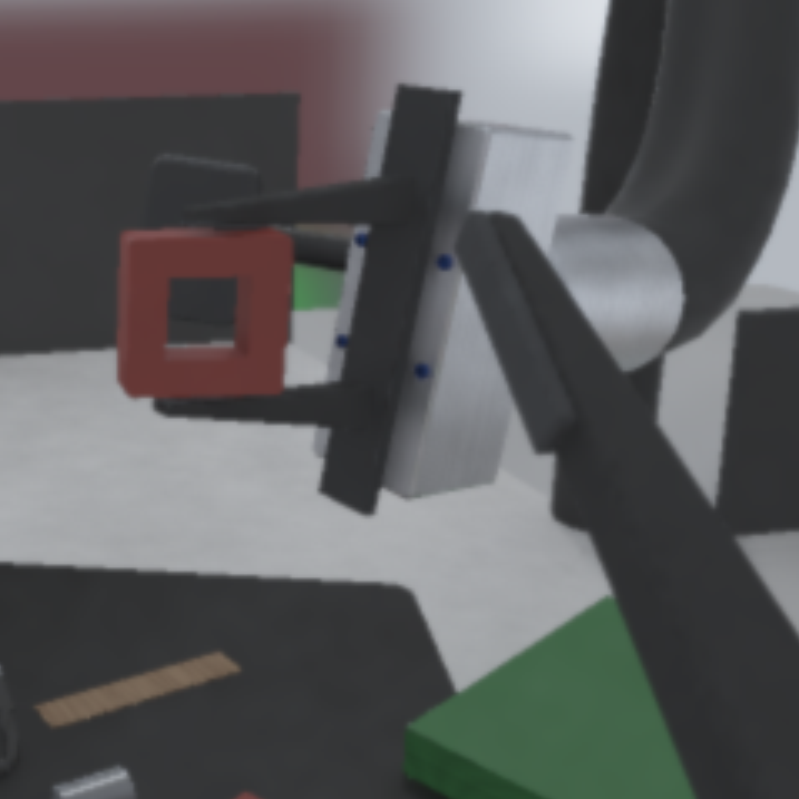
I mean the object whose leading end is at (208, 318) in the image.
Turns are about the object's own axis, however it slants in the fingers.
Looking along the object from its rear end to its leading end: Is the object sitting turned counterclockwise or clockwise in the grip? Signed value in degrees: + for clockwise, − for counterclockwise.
7
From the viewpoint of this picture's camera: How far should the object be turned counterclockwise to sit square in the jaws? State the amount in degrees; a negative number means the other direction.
-7
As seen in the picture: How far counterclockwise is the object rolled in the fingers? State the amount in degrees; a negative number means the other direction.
7
